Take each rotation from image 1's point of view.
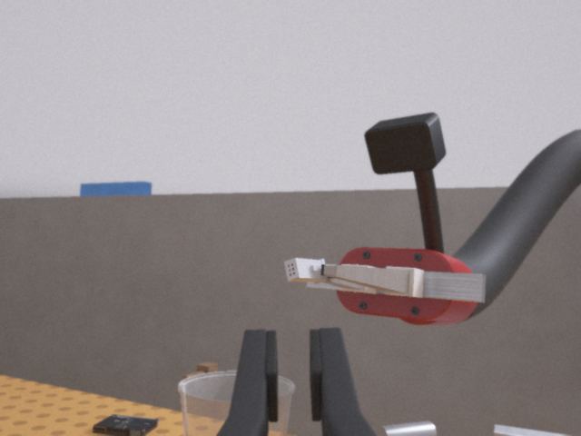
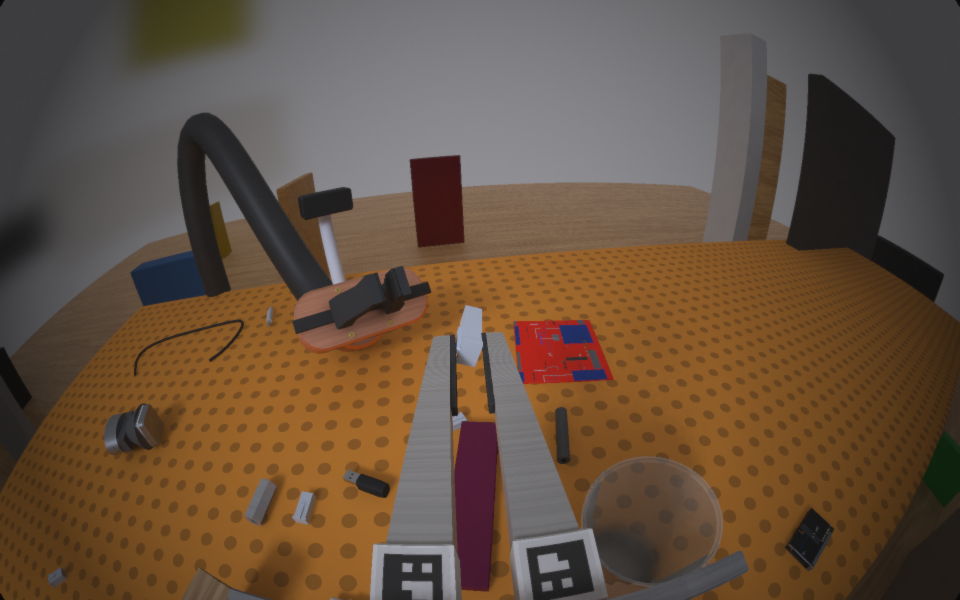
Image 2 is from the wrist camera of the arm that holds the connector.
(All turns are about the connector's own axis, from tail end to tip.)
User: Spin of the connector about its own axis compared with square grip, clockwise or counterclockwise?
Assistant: Counterclockwise
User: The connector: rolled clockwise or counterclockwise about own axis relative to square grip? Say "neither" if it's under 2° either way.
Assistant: Counterclockwise
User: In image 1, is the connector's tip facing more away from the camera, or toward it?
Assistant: Toward
